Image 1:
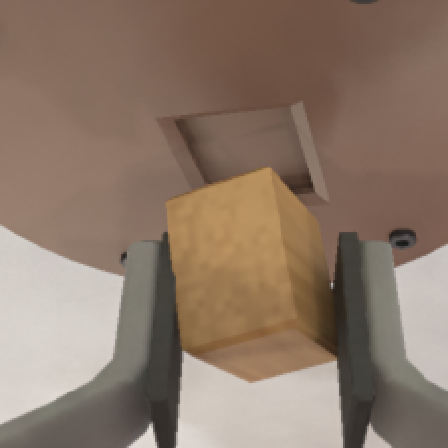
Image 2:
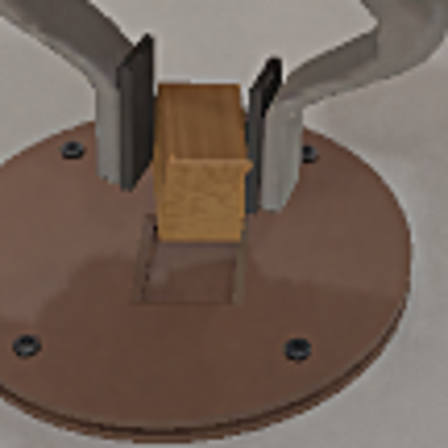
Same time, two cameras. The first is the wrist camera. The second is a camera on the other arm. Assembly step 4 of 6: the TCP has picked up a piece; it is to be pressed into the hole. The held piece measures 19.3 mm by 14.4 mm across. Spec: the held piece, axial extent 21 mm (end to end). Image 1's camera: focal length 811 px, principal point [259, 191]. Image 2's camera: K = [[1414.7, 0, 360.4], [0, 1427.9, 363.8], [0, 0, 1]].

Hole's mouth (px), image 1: [248, 164]
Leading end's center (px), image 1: [245, 207]
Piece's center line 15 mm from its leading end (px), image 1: [262, 312]
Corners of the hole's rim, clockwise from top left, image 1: [173, 125], [290, 112], [315, 198], [214, 208]
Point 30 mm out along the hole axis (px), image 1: [239, 359]
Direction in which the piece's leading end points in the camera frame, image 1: [-0.15, -0.88, 0.45]
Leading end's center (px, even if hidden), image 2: [194, 203]
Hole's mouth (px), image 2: [191, 258]
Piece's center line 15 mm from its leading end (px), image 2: [201, 144]
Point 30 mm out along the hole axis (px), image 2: [180, 123]
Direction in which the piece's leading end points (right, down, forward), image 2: [-0.18, 0.58, 0.79]
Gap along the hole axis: 10 mm
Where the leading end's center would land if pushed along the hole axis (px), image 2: [197, 245]
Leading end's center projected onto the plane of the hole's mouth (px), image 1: [248, 148]
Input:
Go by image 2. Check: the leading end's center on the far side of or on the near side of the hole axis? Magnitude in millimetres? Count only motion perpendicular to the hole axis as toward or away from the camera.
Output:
Far side, 4 mm
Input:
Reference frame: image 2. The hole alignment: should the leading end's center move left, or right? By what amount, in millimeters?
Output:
Left, 1 mm
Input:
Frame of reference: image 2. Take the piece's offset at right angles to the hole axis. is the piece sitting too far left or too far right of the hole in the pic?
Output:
too far right
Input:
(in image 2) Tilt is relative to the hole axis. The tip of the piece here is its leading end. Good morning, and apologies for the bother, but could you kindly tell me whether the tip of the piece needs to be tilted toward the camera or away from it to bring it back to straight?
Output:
Toward
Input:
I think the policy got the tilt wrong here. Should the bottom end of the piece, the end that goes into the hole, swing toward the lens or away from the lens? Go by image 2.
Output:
toward
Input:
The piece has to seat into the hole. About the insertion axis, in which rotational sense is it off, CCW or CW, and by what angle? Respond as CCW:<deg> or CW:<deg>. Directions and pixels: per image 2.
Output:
CCW:10
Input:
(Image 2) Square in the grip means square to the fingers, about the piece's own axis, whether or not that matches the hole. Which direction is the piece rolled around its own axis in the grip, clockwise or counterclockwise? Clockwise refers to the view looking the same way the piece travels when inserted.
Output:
Counterclockwise
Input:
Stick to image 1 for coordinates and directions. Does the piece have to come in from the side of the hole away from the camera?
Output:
No
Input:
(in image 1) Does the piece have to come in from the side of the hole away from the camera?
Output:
No
